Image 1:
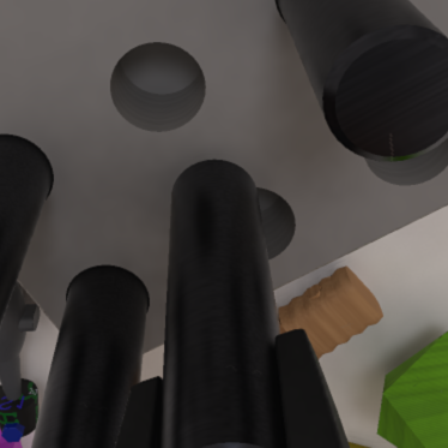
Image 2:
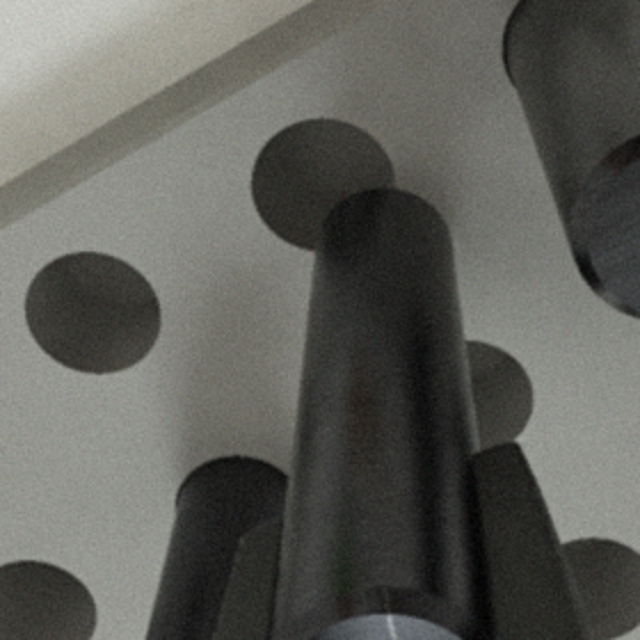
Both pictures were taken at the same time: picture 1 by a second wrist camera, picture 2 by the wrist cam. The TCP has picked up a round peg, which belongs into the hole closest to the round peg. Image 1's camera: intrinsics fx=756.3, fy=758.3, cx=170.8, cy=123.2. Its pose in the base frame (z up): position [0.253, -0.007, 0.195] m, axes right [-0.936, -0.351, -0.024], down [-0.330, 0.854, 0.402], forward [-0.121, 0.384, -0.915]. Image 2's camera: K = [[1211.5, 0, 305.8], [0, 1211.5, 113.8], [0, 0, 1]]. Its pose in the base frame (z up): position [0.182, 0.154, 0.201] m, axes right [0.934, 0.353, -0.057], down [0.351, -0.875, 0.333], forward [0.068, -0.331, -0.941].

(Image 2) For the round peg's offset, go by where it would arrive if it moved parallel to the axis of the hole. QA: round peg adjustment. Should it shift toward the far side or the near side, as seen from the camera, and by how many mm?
Near side, 9 mm
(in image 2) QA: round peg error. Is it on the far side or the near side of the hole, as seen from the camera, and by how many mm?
Far side, 9 mm
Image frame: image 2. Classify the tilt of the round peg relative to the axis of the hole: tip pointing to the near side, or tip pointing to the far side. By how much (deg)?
0 degrees
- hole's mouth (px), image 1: (251, 226)
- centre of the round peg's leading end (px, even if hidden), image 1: (214, 195)
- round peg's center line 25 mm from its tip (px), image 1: (217, 250)
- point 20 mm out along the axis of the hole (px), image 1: (257, 271)
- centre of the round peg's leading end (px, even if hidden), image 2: (383, 246)
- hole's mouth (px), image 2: (323, 186)
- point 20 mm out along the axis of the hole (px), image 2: (316, 242)
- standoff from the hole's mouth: 1 mm
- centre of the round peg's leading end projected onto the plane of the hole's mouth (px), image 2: (383, 244)
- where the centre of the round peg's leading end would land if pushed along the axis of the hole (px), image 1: (214, 193)
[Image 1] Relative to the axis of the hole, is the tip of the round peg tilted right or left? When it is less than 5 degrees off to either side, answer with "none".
none
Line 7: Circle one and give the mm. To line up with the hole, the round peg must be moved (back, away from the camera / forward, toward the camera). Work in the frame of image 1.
Back, away from the camera, 11 mm
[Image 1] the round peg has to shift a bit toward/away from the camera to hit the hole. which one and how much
away, 11 mm
